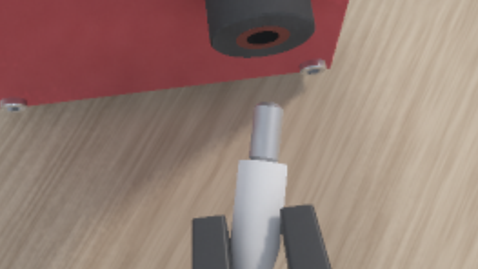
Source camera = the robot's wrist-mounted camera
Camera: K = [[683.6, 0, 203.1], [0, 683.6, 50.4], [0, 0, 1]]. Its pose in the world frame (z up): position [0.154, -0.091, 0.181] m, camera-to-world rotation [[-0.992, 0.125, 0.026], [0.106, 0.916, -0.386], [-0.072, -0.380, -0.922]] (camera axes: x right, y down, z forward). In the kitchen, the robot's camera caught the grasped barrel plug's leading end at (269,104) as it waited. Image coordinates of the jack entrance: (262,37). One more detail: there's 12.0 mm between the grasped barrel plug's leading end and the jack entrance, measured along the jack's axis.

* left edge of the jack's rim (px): (246,40)
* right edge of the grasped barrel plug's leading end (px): (279,105)
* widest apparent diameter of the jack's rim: 33 px
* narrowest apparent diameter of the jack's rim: 13 px
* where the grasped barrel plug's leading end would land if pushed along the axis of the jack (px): (260,45)
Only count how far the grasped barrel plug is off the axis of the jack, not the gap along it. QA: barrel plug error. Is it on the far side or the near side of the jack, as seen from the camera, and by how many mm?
Far side, 4 mm
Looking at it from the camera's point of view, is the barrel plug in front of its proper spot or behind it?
behind
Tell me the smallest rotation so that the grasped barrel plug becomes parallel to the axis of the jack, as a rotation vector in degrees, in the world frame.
[8, 0, 14]
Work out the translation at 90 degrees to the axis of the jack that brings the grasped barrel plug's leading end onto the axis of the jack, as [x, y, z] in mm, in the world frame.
[-0.5, 0.0, 3.6]
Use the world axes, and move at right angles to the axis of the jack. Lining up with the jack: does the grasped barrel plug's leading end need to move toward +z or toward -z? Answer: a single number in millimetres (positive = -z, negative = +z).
-4
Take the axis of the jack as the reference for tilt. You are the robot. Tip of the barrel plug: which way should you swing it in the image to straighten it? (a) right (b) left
b
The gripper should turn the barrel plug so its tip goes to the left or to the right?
So the tip goes to the left.
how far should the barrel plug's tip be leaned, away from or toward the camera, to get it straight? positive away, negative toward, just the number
+7.2°
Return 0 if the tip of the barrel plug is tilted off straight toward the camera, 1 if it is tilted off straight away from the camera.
0
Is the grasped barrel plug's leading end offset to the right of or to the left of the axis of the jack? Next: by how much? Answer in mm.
1 mm left
